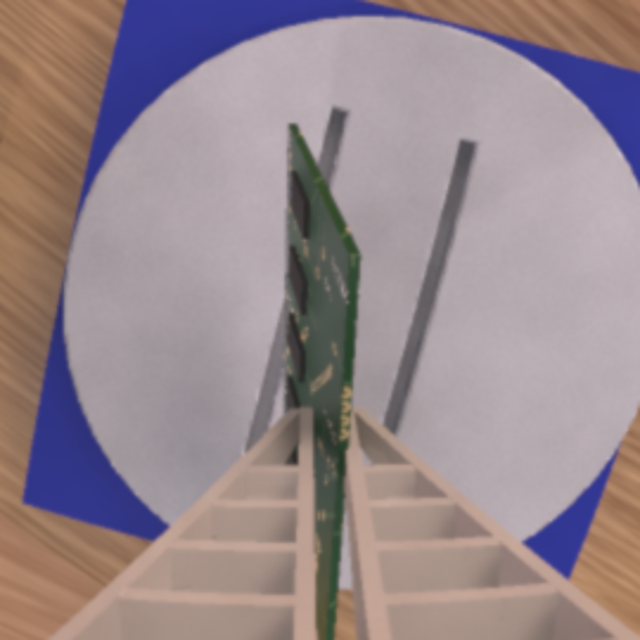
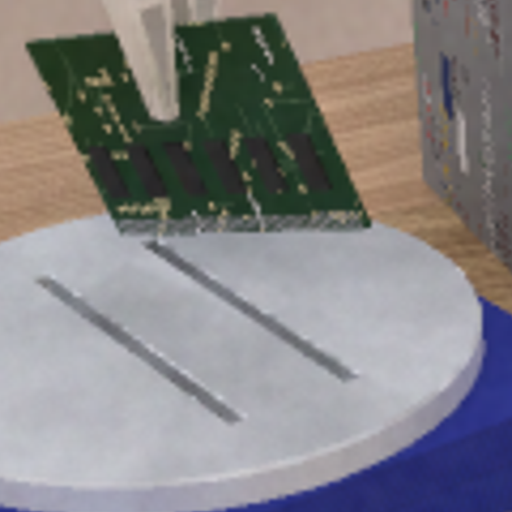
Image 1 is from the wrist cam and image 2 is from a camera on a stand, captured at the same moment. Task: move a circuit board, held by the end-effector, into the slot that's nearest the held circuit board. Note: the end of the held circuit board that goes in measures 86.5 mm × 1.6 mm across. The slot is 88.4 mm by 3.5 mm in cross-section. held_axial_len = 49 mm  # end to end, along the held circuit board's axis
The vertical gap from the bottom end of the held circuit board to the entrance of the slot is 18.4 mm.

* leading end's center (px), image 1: (287, 330)
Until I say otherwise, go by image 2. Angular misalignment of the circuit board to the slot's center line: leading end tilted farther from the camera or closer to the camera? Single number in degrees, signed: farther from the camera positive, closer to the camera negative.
-6
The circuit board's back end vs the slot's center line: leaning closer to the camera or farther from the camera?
farther
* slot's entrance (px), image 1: (289, 309)
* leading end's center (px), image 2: (240, 230)
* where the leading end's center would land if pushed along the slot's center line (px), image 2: (248, 306)
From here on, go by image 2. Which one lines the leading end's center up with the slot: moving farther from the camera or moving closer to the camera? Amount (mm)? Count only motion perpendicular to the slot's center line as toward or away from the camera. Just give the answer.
0 mm
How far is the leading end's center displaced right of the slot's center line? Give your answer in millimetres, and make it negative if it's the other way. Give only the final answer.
0
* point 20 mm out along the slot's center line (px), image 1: (287, 335)
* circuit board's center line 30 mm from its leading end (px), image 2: (181, 108)
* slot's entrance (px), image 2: (246, 306)
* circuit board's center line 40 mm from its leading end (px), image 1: (328, 465)
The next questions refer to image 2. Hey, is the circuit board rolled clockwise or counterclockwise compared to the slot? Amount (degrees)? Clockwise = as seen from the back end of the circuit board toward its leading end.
counterclockwise, 14 degrees
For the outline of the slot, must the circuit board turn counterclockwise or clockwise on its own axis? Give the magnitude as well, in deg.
clockwise, 14 degrees
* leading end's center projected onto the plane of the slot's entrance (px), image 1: (289, 306)
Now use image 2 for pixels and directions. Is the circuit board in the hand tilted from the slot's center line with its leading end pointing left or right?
right
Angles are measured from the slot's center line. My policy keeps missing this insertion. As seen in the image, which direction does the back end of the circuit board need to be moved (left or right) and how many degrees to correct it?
Right, 19 degrees
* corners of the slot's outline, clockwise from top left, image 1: (331, 109), (347, 113), (251, 486), (236, 482)
